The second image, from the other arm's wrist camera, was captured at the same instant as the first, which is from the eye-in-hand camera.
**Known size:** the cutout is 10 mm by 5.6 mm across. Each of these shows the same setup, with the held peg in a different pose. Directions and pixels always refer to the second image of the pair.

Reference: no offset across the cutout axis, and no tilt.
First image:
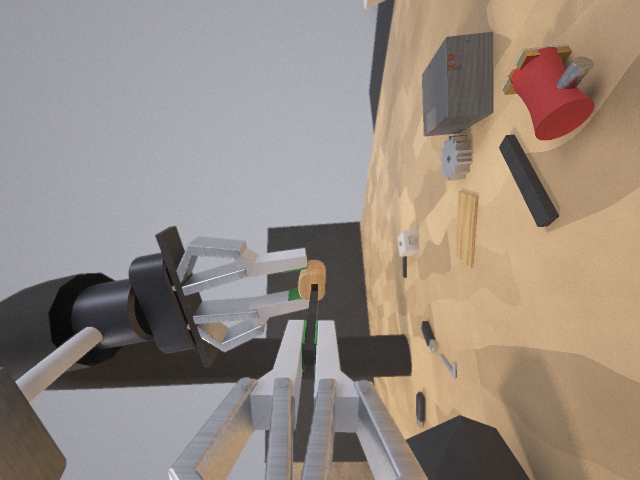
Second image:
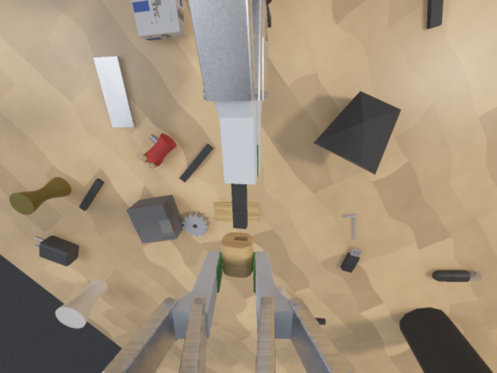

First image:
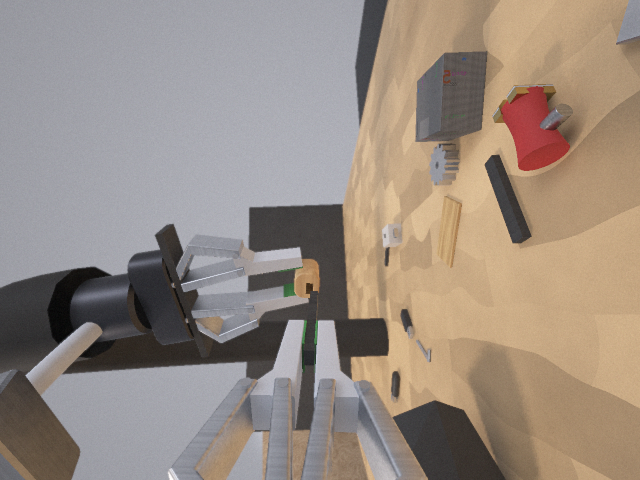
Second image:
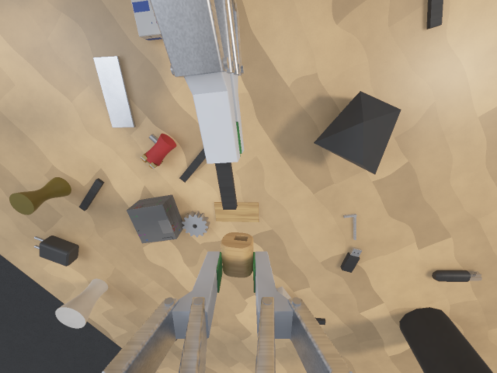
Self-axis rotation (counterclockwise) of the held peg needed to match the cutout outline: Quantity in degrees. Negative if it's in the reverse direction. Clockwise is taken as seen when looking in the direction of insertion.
-3
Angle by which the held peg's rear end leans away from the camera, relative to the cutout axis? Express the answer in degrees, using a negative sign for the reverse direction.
-2
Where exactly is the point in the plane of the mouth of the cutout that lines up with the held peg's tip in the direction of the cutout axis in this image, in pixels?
[231, 234]
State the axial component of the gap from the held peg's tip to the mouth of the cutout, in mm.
22.5 mm
